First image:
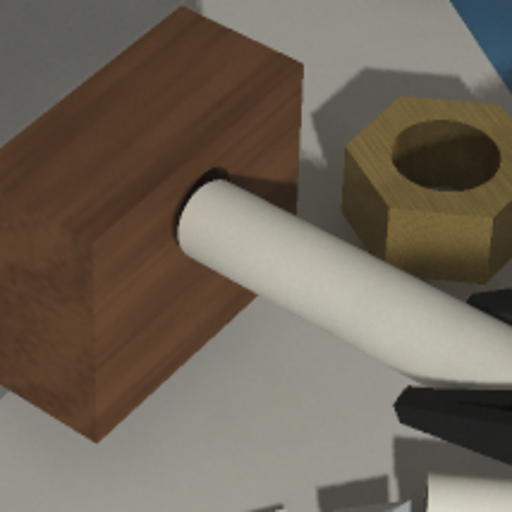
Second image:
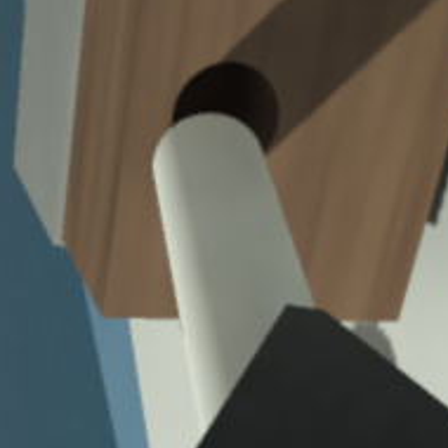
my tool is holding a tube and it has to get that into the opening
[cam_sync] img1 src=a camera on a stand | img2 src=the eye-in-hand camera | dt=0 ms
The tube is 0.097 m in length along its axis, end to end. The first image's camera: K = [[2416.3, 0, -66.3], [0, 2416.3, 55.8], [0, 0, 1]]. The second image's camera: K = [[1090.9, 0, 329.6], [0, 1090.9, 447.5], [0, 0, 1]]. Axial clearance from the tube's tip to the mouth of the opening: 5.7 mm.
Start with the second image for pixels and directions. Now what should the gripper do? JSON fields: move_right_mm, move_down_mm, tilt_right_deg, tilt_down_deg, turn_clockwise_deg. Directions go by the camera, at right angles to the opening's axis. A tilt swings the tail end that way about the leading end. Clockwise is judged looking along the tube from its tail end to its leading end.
{"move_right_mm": 5.0, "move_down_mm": -4.5, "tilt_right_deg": 11, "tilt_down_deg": -6, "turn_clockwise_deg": 0}
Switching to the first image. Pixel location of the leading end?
(209, 219)
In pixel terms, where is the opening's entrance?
(203, 206)
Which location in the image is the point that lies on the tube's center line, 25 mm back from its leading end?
(301, 268)
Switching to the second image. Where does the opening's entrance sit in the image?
(226, 119)
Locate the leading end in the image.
(208, 165)
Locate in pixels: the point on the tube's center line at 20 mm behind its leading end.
(226, 235)
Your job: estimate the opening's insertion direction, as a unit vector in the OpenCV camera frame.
[-0.39, -0.55, 0.73]
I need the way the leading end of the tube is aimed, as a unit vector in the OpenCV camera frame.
[-0.20, -0.67, 0.72]
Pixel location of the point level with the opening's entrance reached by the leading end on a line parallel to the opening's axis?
(197, 152)
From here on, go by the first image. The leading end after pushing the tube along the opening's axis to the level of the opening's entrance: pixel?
(186, 207)
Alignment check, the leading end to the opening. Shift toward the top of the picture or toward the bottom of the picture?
up
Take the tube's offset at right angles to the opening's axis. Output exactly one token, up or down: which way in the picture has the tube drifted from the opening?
down
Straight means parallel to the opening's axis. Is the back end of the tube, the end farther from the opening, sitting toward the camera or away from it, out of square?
Toward the camera
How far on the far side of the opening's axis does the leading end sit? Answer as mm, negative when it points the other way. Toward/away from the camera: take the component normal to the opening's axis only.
-6.5
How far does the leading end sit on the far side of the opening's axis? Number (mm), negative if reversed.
-6.5
